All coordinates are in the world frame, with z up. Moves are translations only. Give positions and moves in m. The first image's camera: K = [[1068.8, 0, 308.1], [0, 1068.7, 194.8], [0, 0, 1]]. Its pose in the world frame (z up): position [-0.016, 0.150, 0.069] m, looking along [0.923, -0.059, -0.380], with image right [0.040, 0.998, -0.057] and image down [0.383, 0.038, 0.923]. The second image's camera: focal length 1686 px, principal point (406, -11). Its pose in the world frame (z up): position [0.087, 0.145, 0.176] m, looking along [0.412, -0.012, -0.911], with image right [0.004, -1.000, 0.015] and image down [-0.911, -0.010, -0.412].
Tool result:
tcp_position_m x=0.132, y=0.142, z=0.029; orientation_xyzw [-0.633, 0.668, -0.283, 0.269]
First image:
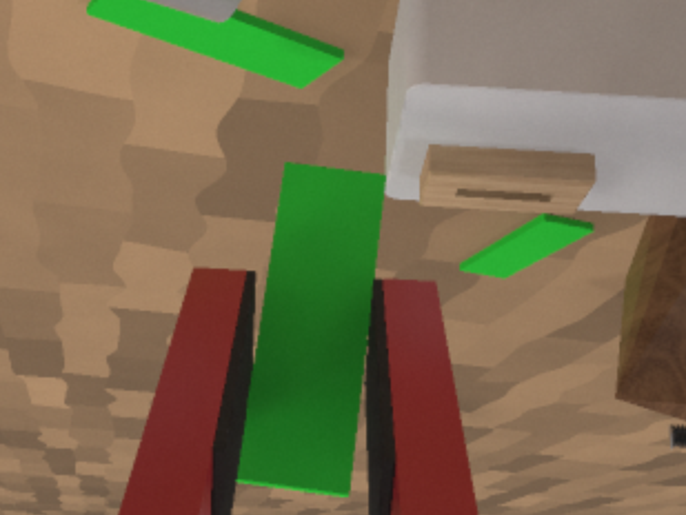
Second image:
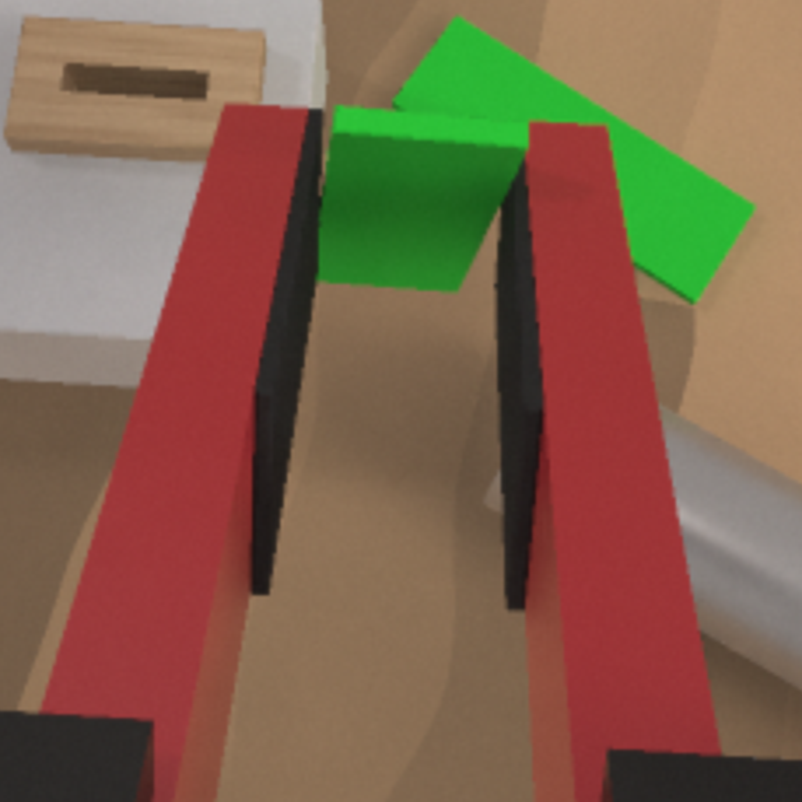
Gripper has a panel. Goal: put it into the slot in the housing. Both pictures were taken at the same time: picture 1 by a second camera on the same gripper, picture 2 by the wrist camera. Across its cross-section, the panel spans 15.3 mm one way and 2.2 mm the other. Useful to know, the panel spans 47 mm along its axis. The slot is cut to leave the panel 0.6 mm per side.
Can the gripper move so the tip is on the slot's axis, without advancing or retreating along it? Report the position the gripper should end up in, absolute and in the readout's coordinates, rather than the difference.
x=0.156, y=0.170, z=0.029
